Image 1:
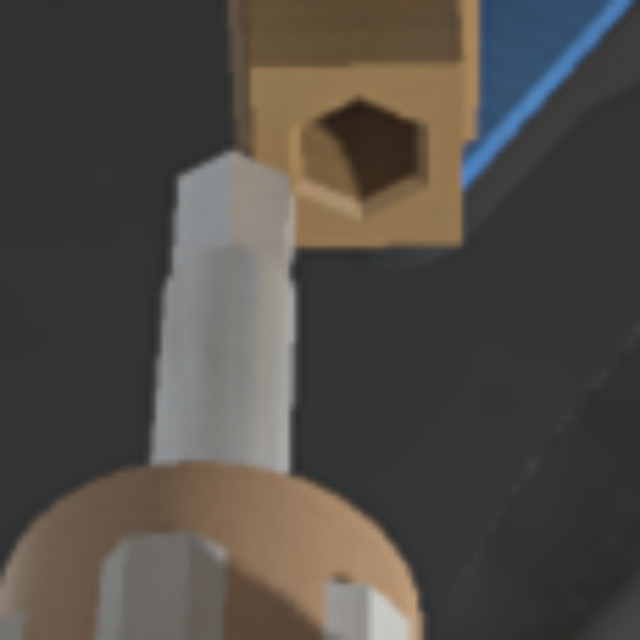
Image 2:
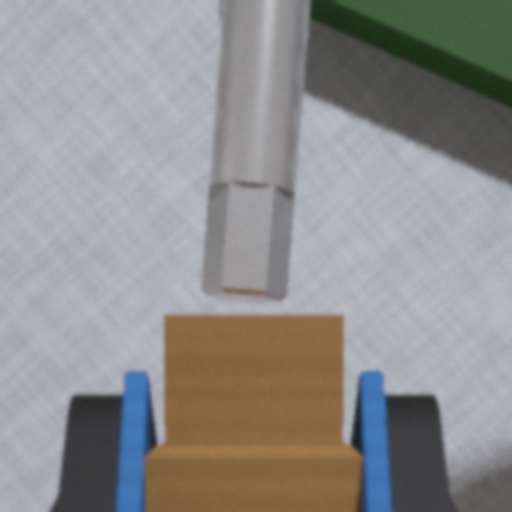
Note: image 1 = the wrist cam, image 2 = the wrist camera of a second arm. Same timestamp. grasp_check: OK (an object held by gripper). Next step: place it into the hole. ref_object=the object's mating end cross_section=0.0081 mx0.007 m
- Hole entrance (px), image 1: (359, 158)
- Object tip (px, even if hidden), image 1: (236, 198)
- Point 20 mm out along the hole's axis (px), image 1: (368, 381)
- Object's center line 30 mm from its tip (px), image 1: (216, 518)
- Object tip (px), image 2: (243, 298)
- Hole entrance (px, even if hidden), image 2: (253, 318)
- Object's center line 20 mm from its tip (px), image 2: (260, 83)
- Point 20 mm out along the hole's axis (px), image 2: (253, 84)
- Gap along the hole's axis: 2.4 mm
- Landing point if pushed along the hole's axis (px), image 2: (243, 323)
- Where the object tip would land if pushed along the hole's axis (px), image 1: (236, 173)
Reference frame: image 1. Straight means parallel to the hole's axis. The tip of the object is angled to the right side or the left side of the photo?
It is angled to the right side.
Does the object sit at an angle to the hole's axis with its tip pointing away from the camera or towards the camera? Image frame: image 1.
Away
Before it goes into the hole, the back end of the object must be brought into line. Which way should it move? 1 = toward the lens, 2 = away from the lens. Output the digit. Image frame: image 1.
2
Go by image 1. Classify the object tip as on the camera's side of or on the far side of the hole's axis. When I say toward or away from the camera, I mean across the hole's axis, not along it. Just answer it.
Far side
